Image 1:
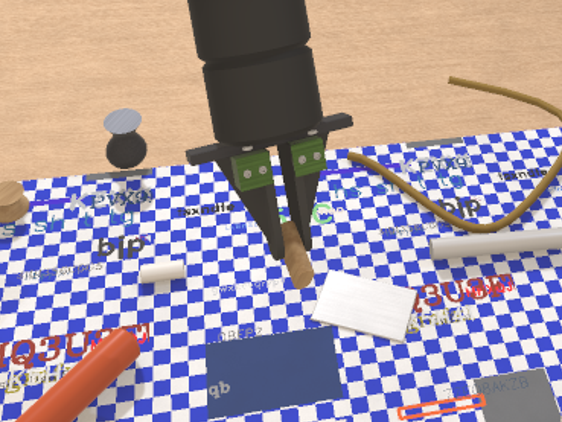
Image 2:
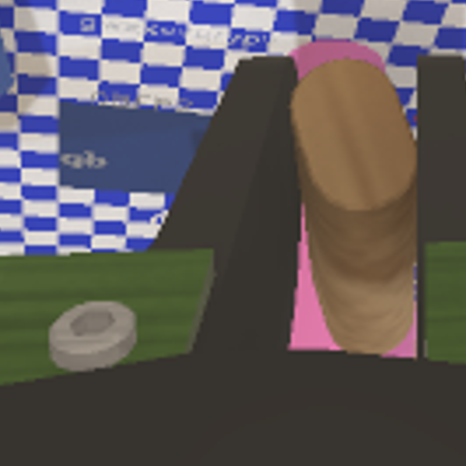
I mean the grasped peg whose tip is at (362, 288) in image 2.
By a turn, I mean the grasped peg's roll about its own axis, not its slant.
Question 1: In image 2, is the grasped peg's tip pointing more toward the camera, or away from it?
Away

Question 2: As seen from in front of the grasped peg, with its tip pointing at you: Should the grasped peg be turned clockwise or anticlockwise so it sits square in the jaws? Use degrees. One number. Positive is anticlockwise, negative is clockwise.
+20

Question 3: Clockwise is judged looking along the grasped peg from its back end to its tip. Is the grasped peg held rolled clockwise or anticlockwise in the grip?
Anticlockwise

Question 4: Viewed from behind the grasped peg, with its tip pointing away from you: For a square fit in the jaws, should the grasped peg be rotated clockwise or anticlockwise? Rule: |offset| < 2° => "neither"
Clockwise
